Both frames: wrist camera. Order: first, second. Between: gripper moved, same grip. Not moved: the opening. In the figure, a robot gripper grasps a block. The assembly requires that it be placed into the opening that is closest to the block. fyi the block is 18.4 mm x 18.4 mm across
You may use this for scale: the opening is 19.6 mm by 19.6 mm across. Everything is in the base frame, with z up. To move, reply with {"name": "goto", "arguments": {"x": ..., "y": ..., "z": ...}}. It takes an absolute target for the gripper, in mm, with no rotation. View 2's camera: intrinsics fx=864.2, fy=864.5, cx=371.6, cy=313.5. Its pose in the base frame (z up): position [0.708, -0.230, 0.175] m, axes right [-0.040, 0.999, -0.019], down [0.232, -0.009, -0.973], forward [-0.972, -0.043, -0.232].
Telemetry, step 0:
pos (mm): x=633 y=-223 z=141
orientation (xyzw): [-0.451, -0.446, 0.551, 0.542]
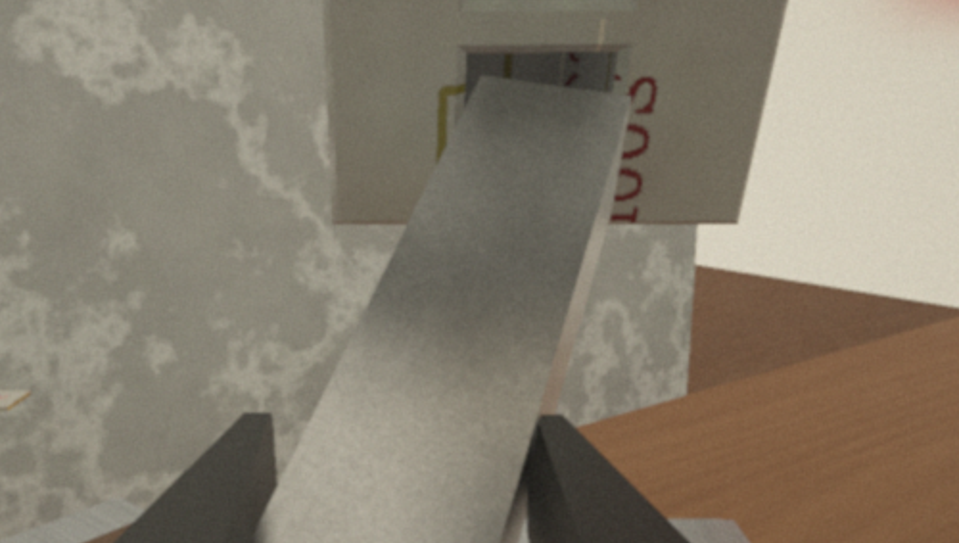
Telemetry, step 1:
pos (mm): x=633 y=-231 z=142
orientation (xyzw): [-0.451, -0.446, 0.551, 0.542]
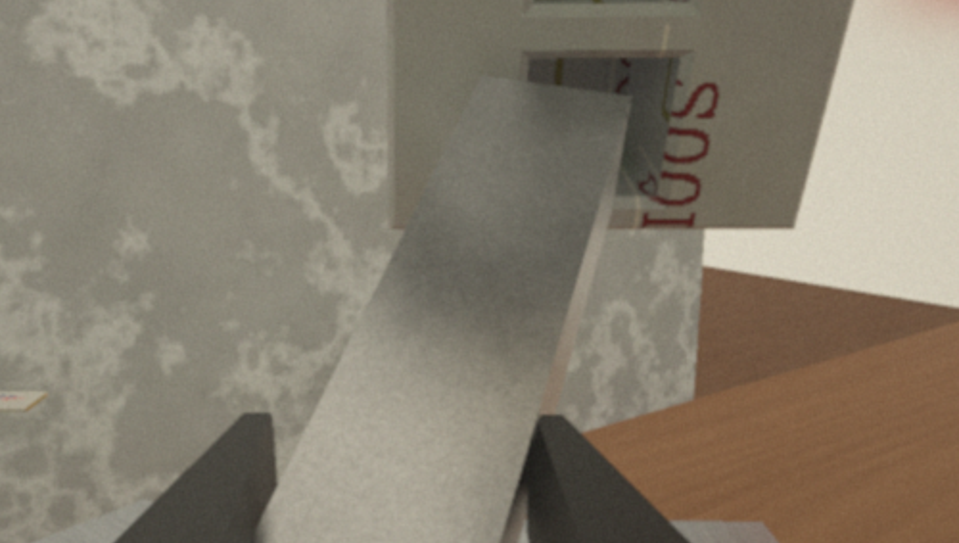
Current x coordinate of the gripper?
633
